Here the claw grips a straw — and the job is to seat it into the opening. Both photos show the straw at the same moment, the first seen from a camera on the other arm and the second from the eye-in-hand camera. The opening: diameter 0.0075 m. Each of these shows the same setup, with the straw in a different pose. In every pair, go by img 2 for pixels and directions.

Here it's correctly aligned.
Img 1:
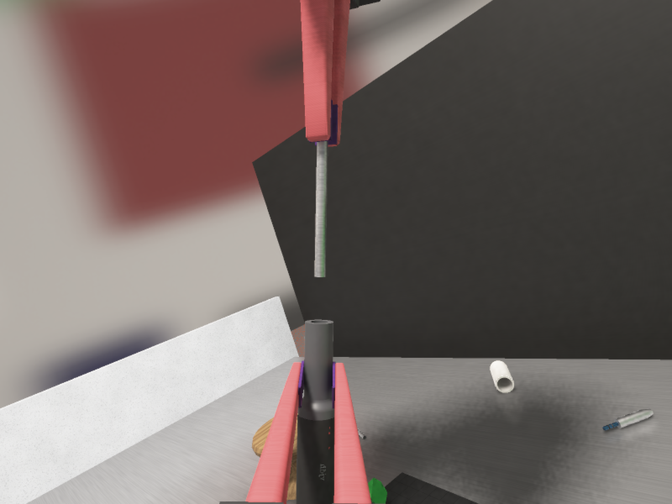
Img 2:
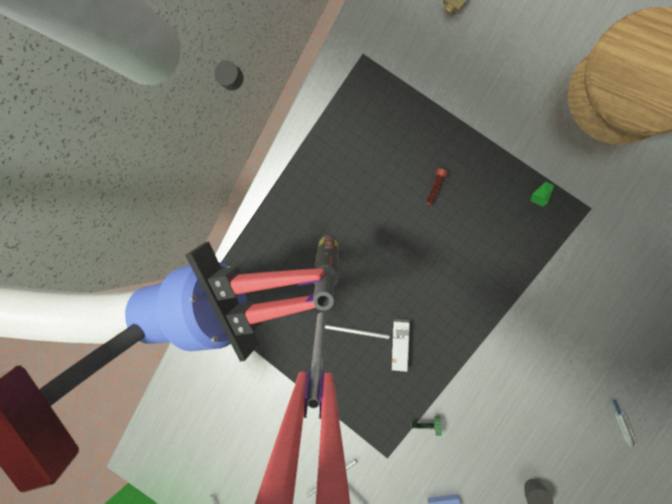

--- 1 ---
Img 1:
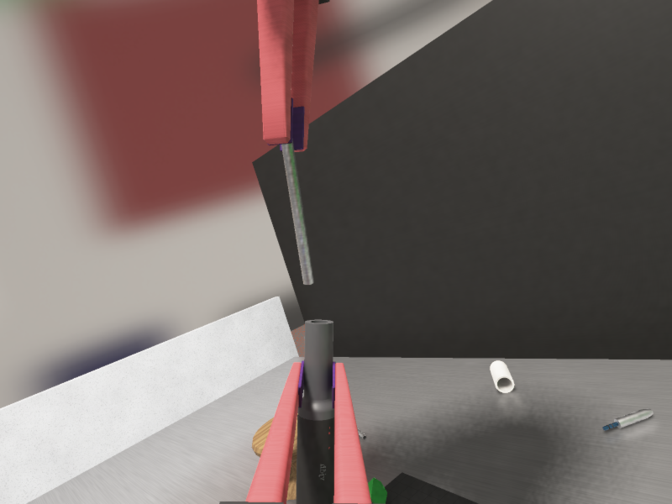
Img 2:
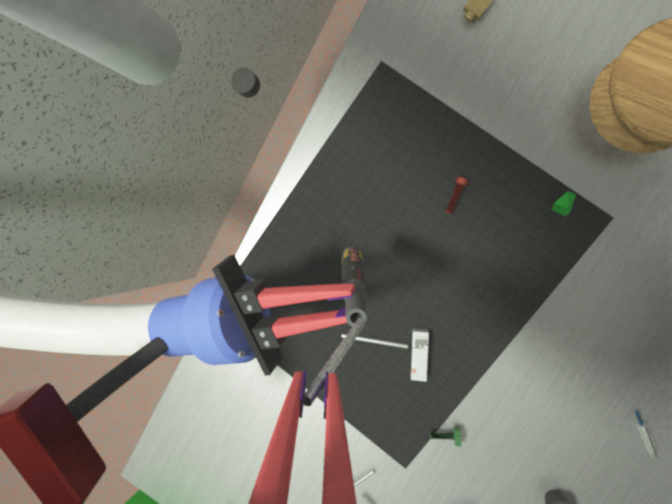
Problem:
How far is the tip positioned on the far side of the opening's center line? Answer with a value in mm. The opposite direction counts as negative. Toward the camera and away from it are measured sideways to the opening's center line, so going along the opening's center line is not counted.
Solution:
-5.9
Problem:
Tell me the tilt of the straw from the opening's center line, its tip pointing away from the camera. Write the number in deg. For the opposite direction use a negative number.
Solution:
3.4
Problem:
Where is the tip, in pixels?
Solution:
(361, 322)
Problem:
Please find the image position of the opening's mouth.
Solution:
(356, 318)

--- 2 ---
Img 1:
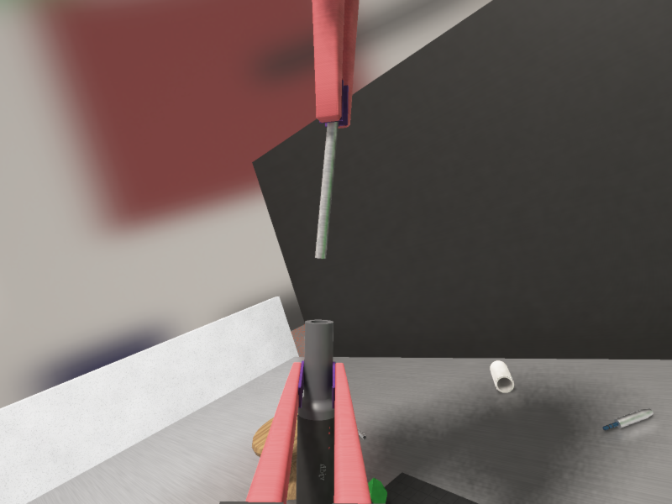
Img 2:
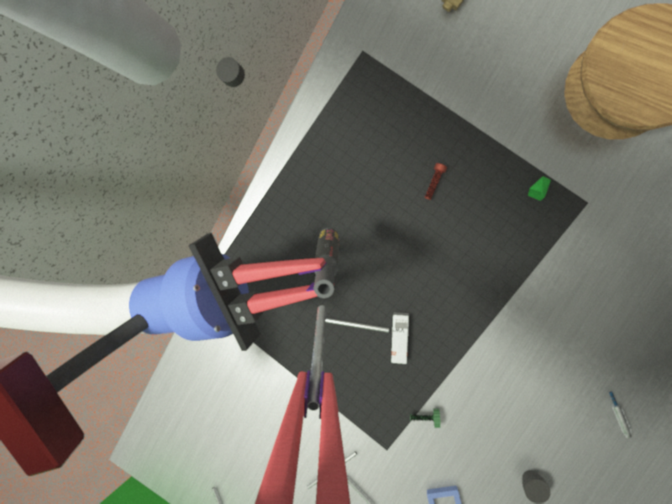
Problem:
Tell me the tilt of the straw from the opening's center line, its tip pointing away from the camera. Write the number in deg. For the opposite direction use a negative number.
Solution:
-4.7
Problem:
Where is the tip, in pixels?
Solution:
(322, 309)
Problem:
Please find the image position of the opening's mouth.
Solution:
(323, 289)

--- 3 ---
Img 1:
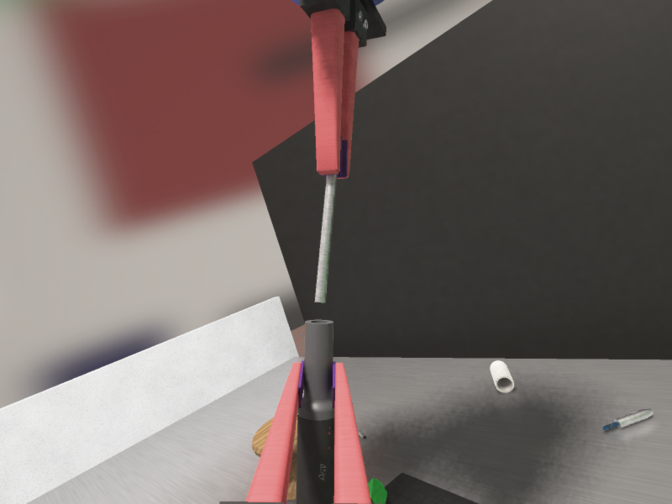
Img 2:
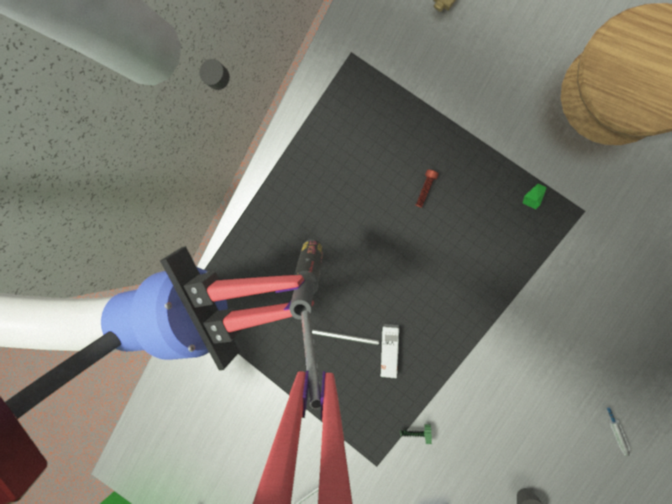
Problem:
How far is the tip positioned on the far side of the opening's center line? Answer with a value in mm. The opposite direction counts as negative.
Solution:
-2.0
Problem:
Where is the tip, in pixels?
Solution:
(305, 314)
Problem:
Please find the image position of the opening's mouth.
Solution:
(300, 309)

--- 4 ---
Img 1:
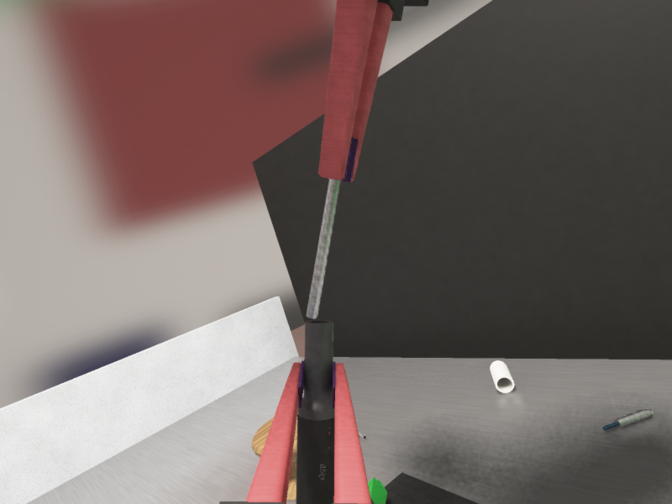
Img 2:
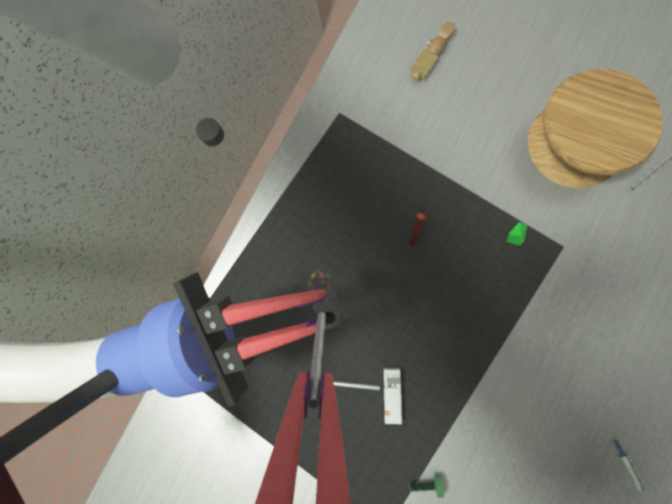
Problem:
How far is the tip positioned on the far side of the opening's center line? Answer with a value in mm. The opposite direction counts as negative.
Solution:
-2.5
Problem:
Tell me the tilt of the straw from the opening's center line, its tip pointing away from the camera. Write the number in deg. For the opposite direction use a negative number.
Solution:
-10.4
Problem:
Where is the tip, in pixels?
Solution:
(321, 316)
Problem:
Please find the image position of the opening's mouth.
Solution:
(328, 317)
